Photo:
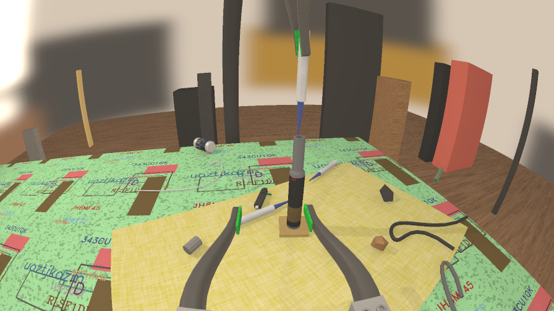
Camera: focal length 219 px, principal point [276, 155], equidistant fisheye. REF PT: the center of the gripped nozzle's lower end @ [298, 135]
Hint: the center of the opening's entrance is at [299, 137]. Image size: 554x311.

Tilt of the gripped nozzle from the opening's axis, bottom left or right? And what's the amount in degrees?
1° left
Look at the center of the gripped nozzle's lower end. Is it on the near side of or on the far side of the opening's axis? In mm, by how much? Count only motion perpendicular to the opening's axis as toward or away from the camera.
Unclear from this view: somewhere between 13 mm to the near side and 3 mm to the far side. I'd look again from closer, or from another side.
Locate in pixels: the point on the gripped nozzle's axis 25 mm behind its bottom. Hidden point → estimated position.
[299, 114]
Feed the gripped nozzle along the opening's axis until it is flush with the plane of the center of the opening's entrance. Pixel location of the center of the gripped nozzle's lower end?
[298, 136]
